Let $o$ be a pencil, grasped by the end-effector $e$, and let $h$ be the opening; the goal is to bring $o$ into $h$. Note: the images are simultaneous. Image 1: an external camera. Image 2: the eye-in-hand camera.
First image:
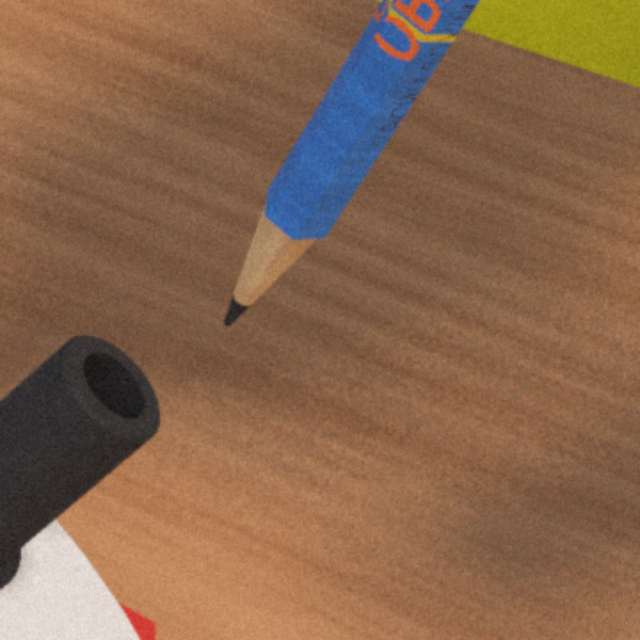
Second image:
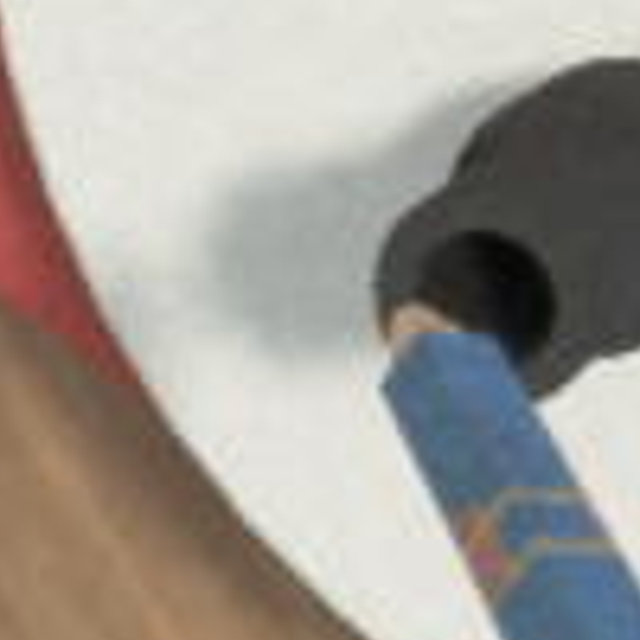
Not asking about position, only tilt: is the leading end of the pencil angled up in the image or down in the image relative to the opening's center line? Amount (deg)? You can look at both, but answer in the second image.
5° up

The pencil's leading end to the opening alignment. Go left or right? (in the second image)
Right

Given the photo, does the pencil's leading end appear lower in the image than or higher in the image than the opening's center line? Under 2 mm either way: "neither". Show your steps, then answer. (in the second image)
Leading end at (401, 304), opening at (485, 301)
Gap along the axis ≈ 14.5 mm
Pushed straight in, it lands at (465, 256)
Its miss has a component of 44.6 px up in the image
Scale that way ≈ 17.48 px/mm
Offset = 44.6 / 17.48 = 2.6 mm
So: Higher

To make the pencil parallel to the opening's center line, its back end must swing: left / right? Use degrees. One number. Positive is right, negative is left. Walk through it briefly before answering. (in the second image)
Leading end at (401, 304)
50 mm back along its center line: (563, 602)
If it were straight, that would be at (101, 526)
The difference has a component of 429.2 px right
At about 23.38 px/mm, that's 429.2 / 23.38 = 18.4 mm
Its back end leans asin(18.4 / 50) = 22° that way, so its leading end points left
So: -22
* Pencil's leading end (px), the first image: (227, 323)
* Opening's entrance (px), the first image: (114, 385)
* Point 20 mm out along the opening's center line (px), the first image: (247, 270)
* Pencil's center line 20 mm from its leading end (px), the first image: (308, 194)
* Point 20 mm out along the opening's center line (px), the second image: (397, 371)
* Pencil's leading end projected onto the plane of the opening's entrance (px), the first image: (131, 405)

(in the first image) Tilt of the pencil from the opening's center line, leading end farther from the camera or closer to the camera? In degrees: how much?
19° farther
